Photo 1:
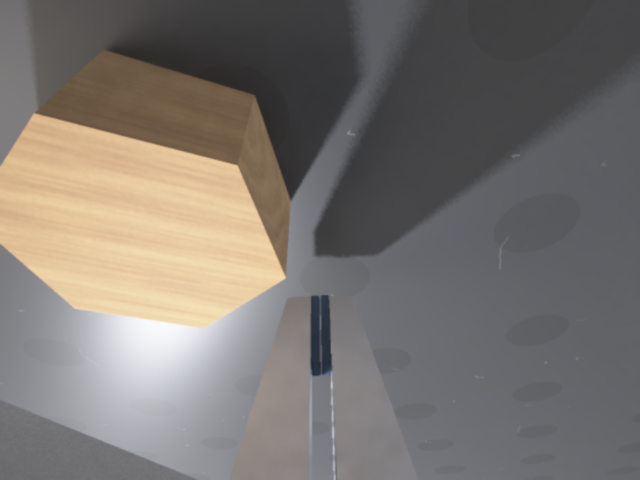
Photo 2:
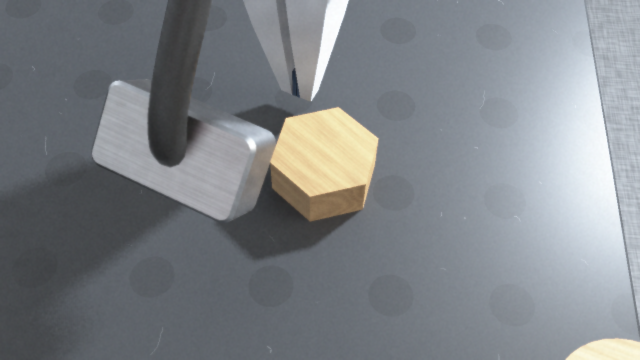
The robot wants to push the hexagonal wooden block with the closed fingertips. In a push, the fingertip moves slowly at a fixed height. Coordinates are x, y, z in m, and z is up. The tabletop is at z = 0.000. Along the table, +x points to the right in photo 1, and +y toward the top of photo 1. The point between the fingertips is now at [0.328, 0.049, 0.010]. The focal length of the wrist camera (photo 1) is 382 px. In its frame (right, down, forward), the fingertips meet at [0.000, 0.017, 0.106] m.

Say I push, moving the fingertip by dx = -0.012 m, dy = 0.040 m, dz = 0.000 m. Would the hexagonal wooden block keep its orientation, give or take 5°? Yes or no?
No

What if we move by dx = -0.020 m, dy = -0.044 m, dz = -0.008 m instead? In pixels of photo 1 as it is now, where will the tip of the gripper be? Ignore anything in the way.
[265, 355]

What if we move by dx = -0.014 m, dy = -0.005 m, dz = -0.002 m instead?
[270, 307]
